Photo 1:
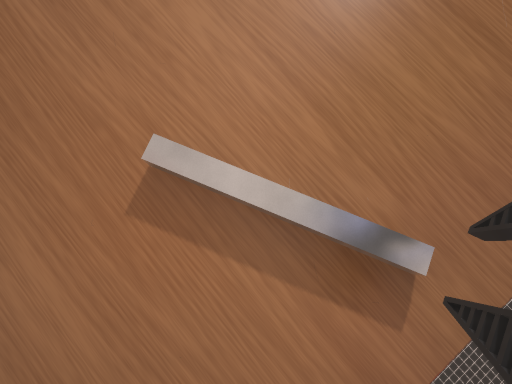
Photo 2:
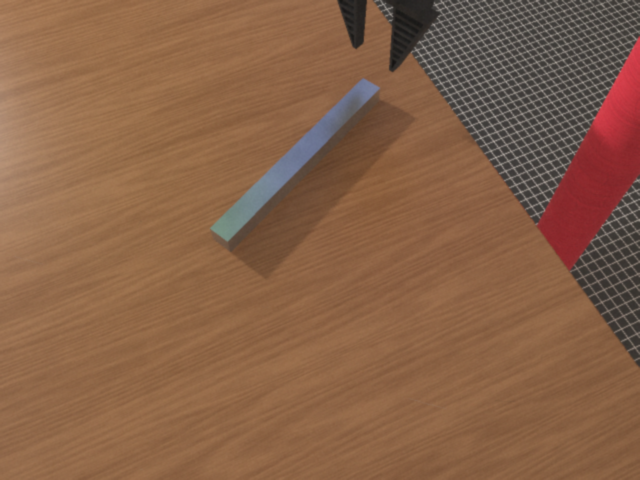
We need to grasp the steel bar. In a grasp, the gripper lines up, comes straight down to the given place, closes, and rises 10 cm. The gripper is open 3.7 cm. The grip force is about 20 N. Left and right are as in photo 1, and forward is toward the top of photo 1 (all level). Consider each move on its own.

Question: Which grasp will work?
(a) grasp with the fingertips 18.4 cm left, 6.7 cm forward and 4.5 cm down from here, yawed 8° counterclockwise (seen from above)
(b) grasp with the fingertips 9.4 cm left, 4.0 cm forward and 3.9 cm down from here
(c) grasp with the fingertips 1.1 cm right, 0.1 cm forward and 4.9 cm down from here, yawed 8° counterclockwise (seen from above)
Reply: (b)

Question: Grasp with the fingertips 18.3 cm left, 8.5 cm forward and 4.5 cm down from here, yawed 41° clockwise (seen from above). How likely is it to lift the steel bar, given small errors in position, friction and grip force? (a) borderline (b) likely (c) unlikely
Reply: c

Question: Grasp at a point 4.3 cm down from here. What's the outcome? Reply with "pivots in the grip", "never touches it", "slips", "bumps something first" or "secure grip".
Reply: pivots in the grip

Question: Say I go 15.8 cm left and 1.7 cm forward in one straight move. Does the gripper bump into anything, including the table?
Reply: No.

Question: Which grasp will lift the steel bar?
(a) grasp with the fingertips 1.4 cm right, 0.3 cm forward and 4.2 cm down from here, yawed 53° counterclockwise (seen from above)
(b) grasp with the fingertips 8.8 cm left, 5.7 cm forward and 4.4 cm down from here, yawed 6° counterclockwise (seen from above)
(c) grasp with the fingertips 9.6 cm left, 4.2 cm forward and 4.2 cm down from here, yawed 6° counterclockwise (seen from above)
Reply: (c)

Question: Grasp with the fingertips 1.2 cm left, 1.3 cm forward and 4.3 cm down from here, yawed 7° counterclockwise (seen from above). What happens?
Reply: It swings in the fingers, since they grip too far from its center of mass.

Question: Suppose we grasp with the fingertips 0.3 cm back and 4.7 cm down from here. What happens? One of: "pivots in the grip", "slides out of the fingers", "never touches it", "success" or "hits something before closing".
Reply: pivots in the grip

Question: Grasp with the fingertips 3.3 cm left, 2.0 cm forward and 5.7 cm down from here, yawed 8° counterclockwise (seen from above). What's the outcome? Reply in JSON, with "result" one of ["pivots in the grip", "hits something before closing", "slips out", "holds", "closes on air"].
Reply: {"result": "hits something before closing"}
